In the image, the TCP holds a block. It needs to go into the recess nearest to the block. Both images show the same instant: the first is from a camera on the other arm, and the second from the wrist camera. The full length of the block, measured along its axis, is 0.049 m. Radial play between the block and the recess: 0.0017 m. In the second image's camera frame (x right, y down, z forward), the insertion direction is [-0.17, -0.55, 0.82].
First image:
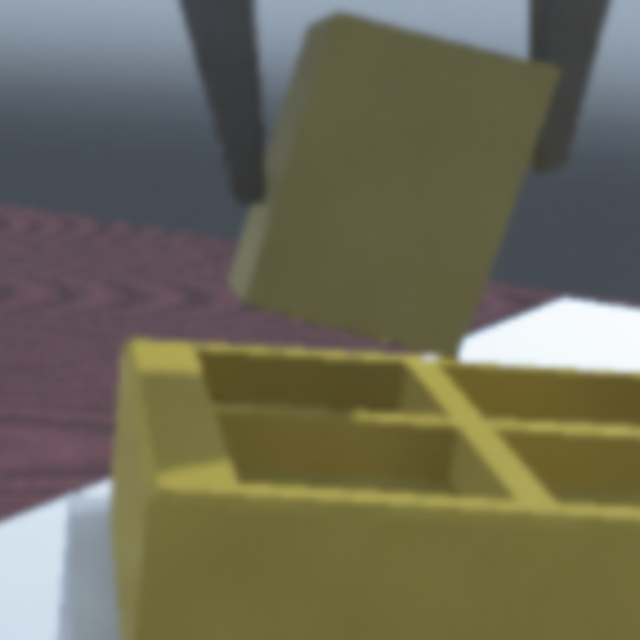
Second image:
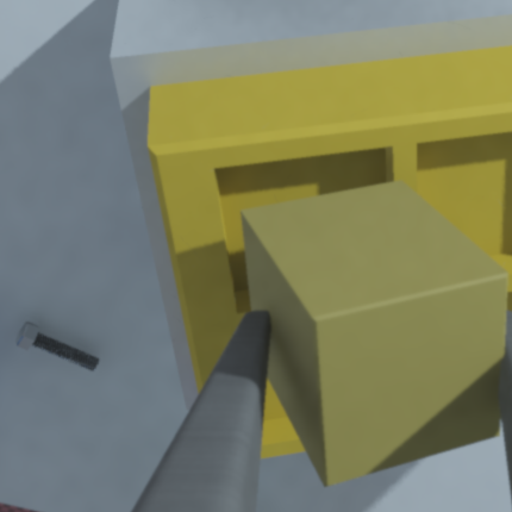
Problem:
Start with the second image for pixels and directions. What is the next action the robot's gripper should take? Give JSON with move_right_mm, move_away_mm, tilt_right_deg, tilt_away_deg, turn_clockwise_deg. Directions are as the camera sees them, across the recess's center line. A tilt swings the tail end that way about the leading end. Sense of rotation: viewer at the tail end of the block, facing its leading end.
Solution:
{"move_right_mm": -1.5, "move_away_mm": -2.9, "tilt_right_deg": -12, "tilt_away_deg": 4, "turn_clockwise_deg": -2}
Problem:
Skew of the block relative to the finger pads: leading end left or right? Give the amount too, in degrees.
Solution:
21° left
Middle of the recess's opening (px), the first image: (314, 381)
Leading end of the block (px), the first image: (335, 321)
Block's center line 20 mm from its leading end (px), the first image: (371, 211)
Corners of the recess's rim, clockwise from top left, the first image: (194, 349), (406, 361), (451, 417), (211, 403)
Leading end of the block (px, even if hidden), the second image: (327, 268)
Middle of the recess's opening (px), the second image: (311, 233)
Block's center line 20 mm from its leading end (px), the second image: (358, 309)
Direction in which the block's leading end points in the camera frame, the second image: [-0.36, -0.43, 0.83]
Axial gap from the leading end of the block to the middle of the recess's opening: 12 mm
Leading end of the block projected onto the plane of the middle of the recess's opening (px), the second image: (320, 242)
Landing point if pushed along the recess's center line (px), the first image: (327, 385)
